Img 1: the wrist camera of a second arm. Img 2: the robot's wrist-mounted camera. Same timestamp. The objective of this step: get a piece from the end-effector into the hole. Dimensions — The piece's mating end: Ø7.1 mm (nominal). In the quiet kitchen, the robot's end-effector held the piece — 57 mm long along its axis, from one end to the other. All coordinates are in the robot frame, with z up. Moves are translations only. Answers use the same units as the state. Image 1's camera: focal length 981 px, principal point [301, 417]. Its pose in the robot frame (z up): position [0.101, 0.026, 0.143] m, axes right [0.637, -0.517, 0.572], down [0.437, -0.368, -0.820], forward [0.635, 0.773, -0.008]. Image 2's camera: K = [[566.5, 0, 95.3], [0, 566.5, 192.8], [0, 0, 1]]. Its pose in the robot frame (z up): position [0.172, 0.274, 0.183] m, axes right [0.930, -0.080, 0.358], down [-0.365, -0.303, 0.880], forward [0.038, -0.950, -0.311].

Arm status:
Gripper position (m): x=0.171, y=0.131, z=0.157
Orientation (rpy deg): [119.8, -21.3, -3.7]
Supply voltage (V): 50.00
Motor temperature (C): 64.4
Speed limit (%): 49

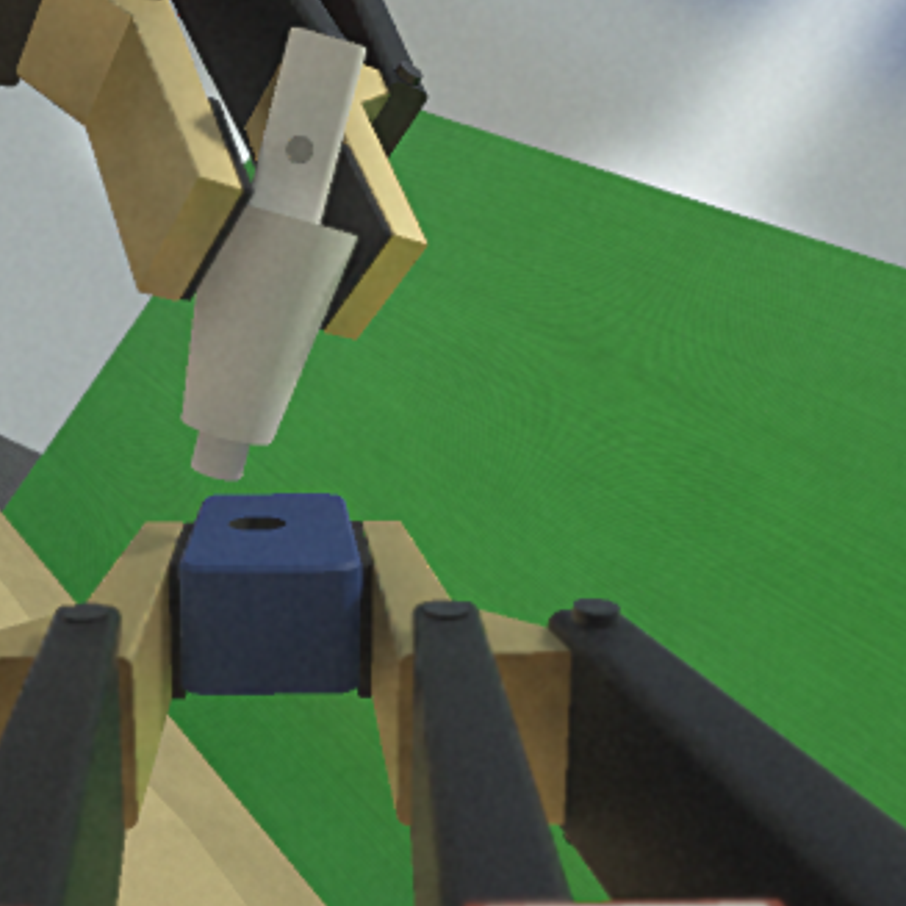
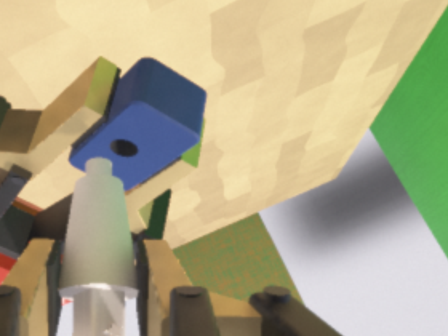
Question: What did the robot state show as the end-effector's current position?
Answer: x=0.171, y=0.131, z=0.157

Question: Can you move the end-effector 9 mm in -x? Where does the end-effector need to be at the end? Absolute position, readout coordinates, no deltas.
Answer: x=0.162, y=0.131, z=0.157
